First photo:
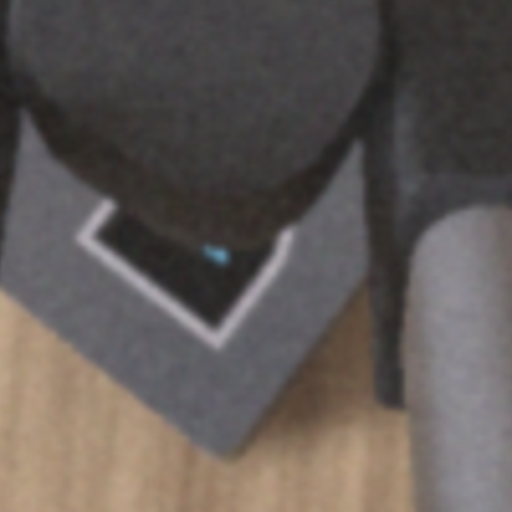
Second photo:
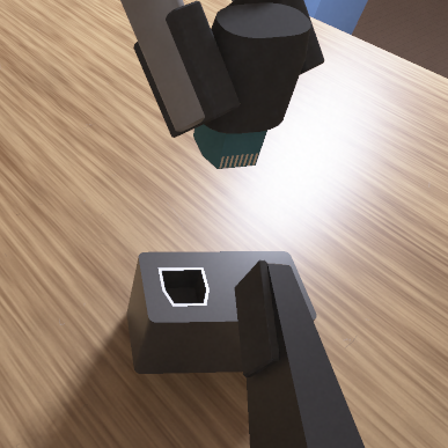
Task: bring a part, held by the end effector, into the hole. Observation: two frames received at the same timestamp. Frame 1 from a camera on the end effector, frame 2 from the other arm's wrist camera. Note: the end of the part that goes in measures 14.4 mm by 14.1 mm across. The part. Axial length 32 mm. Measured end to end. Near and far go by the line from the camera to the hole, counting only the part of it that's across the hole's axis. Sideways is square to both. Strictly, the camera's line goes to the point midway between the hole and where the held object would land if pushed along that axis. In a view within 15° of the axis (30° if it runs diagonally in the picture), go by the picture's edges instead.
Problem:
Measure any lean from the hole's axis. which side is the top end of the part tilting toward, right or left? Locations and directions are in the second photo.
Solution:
left

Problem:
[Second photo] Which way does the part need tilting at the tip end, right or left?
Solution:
Left

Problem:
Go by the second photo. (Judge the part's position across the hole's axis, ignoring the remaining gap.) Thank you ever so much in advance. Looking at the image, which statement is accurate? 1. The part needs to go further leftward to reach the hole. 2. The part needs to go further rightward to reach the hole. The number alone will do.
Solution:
2

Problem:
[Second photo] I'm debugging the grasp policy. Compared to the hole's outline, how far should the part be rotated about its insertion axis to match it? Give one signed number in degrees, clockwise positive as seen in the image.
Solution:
4°

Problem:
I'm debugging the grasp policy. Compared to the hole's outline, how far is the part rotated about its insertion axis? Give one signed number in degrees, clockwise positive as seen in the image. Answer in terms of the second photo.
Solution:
-4°

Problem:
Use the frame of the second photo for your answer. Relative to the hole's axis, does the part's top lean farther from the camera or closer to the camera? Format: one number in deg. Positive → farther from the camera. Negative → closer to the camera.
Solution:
-1
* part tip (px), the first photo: [192, 114]
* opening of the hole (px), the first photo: [201, 221]
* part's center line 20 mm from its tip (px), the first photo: [195, 62]
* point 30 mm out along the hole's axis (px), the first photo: [188, 169]
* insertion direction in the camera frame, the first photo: [0.05, 0.26, 0.96]
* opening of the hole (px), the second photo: [185, 286]
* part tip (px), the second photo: [227, 150]
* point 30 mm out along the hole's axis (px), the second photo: [206, 227]
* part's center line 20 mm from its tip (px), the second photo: [247, 76]
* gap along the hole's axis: 58.2 mm
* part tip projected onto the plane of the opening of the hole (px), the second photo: [180, 286]
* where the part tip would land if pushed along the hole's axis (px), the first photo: [216, 230]

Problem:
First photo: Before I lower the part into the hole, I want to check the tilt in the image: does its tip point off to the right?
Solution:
No

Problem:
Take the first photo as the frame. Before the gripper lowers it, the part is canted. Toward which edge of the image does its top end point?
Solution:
Right

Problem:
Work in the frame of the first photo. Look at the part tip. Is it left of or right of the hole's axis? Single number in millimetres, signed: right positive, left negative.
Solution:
1.4

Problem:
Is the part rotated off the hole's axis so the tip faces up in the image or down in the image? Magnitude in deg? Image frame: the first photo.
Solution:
2° up

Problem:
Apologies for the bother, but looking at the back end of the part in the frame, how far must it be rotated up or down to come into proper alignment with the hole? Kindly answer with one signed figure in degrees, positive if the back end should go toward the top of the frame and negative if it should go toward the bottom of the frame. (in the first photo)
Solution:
+2°
